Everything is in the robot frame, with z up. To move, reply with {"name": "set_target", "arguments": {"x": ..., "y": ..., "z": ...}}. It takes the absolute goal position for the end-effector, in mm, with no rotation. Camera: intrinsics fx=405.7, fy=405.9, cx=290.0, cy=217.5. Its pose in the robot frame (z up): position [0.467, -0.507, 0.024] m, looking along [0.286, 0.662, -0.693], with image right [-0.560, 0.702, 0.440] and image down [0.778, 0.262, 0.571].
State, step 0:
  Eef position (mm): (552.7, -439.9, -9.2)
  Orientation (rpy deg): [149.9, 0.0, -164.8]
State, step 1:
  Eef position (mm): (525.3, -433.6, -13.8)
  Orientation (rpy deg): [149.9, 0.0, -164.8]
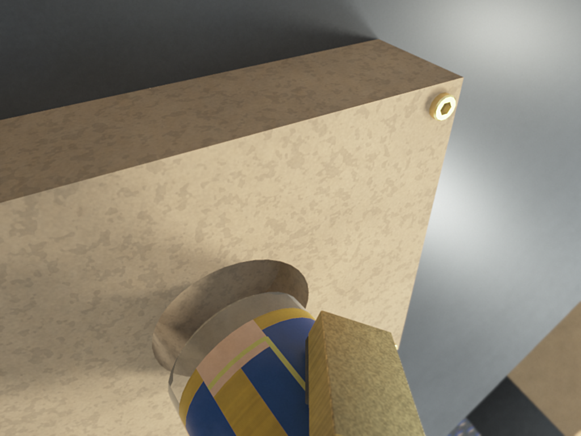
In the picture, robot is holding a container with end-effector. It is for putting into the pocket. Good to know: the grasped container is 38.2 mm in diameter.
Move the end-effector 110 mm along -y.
{"name": "set_target", "arguments": {"x": 525.3, "y": -543.6, "z": -13.8}}
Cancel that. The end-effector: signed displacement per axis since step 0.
(-27.4, 6.3, -4.6)
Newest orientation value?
[149.9, 0.0, -164.8]
